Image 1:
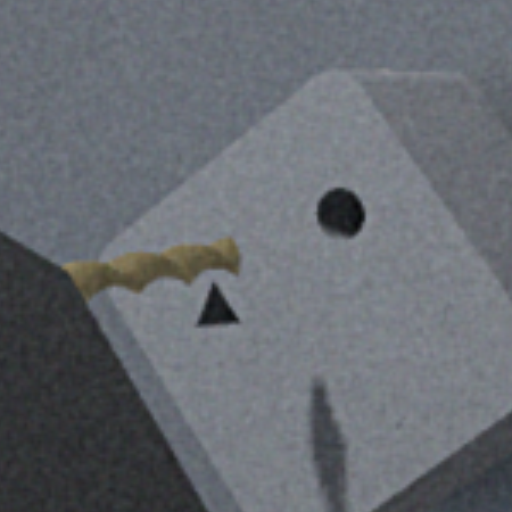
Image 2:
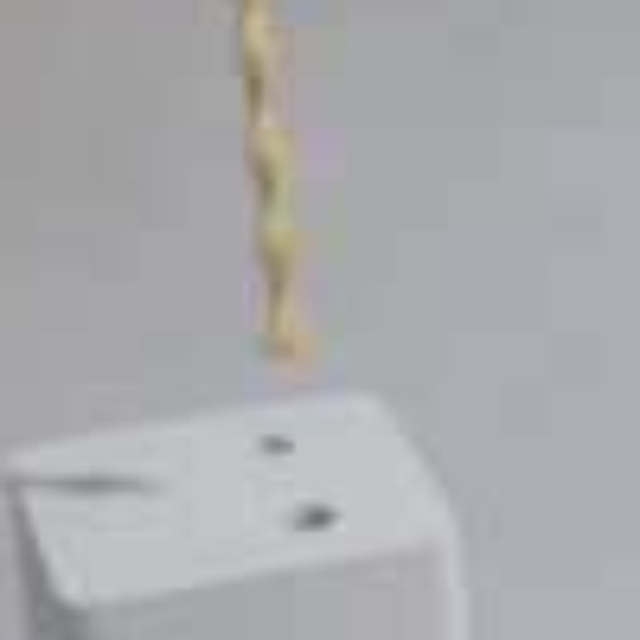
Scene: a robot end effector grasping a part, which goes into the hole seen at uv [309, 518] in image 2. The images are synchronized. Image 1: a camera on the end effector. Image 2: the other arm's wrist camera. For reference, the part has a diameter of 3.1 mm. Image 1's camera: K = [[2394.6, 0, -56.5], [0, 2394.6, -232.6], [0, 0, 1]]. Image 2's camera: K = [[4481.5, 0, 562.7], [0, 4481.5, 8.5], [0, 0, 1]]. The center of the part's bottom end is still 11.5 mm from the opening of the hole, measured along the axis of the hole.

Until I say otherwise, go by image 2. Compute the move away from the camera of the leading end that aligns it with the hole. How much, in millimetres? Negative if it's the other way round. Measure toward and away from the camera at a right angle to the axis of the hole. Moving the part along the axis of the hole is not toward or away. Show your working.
Image 2: leading end at x=284, y=353, hole at x=309, y=518
Image 1: leading end at x=232, y=256, hole at x=340, y=214
Let g be the gap along the axis, d the offset away from image 2's camera, and s the offset to the right in image 2
s ≈ -0.8 mm
In image 2 it looks 12.7 mm out along the axis: 0.9 g + 0.43 d = 12.7
In image 1 it looks 8.8 mm out along the axis: 0.39 g + 0.87 d + 0.31 s = 8.8
Solving: g = 11.6 mm, d = 5.2 mm
Final answer: -5.2

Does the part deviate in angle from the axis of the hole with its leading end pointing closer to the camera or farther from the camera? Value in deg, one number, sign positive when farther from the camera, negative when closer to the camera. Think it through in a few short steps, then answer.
If it were straight, the part would be seen about 67° from end-on
It's seen about 69° from end-on
Its rear end leans 69 - 67 = 2° farther from the camera, so its leading end points closer to the camera
Final answer: -2

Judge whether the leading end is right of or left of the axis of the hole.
Left
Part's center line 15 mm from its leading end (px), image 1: x=139, y=272
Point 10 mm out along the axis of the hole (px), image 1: x=290, y=219
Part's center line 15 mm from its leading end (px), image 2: x=265, y=169
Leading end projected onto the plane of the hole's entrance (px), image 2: x=297, y=490
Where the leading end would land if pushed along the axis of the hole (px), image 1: x=292, y=249
